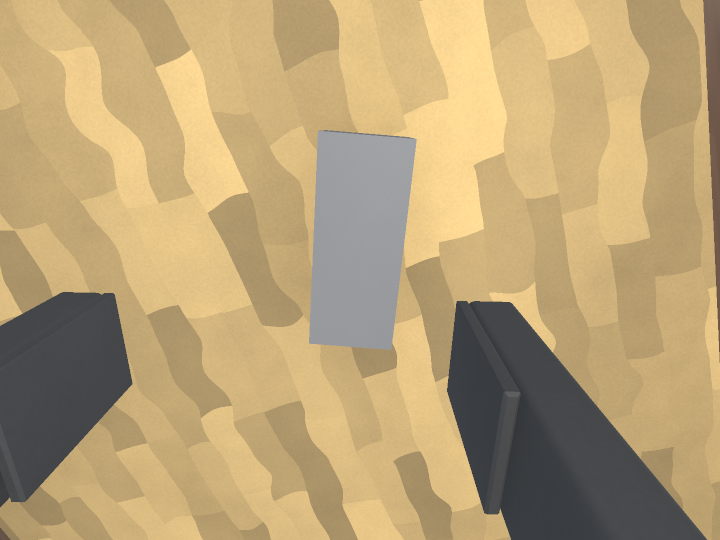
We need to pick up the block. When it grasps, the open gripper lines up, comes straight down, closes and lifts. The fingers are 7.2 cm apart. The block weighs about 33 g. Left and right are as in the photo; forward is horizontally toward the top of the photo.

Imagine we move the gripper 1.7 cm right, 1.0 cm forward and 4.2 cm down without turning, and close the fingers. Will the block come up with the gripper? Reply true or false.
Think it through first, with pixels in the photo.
Open fingertips: [248, 245] and [480, 250]
Their height above the table: 1.3 cm
Way in: clear.
The fingers overlap it by 0.9 cm from their tips.
Width at the pads: 2.6 cm
Once gripped, the pads press on it head-on.
Weight: about 33 g
Center of mass: [358, 240], 0.2 cm horizontally from the middle of where it's gripped
The pads can hold that.
Answer: true

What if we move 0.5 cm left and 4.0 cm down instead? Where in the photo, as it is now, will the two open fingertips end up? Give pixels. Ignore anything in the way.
[181, 275] and [409, 280]

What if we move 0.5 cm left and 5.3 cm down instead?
[196, 263] and [405, 267]

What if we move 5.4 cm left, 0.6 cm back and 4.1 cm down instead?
[32, 293] and [255, 298]
